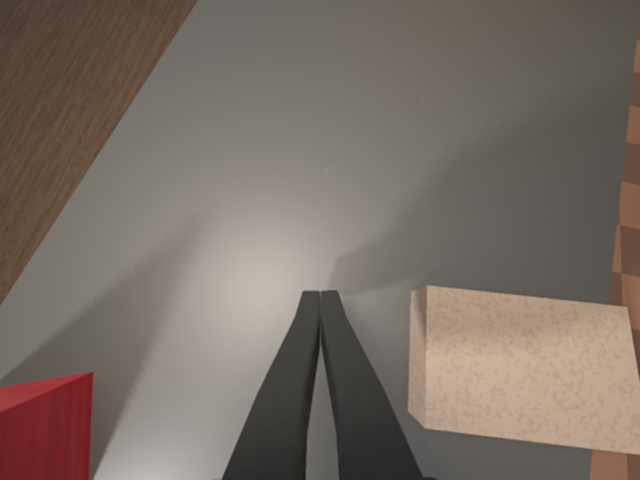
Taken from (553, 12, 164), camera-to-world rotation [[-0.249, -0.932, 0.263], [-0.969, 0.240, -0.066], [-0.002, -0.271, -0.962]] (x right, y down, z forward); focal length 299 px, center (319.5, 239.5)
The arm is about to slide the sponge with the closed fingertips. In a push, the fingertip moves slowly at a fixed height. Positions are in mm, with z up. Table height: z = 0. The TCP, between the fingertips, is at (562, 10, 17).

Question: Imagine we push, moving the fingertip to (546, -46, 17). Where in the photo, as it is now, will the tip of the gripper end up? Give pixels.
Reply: (443, 308)

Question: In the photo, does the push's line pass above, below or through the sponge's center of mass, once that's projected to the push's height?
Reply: Above it

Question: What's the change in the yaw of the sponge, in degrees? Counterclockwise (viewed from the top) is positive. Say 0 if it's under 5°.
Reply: -6

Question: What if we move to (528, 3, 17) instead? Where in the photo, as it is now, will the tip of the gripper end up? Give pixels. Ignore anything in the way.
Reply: (354, 374)
